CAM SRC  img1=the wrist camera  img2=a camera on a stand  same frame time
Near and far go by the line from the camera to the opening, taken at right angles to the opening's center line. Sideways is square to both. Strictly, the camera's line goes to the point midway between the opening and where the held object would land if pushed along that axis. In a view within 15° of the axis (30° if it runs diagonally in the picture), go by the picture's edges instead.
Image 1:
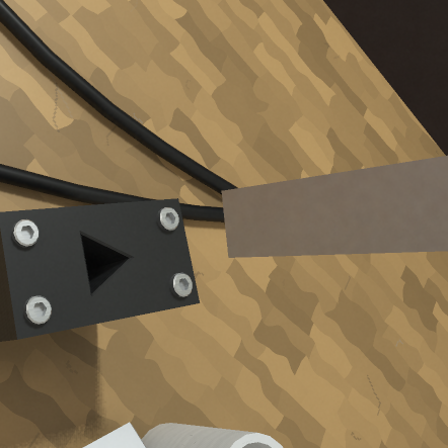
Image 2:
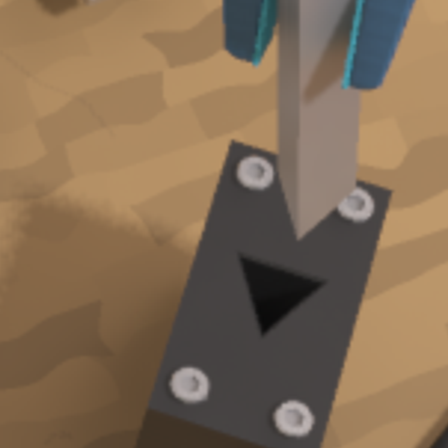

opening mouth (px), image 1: [102, 261]
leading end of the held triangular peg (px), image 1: [236, 223]
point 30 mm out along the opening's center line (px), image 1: [176, 238]
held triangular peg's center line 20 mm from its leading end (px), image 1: [328, 214]
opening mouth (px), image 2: [275, 290]
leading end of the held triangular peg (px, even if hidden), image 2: [310, 201]
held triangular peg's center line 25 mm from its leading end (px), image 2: [311, 127]
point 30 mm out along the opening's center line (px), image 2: [304, 211]
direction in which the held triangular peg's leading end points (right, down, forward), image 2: [0.12, 0.50, 0.86]
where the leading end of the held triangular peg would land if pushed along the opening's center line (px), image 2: [268, 314]
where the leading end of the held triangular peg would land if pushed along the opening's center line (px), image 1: [118, 259]
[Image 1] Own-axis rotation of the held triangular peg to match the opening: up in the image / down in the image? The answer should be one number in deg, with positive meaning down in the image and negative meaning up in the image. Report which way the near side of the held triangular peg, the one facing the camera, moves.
1
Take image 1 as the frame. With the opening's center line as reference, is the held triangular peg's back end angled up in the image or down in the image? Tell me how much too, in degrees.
down, 9°
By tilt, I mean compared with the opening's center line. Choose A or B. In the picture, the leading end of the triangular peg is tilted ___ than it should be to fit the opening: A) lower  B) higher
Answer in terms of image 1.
B
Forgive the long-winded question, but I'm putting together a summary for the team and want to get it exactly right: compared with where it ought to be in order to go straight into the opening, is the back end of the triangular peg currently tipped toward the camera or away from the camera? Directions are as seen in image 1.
Away
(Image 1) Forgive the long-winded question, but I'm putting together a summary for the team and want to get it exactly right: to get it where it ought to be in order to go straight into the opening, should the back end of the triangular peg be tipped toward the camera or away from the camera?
Toward
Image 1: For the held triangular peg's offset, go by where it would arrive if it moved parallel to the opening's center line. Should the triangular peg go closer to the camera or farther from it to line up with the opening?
Closer
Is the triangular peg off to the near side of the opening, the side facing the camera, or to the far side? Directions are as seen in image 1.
far
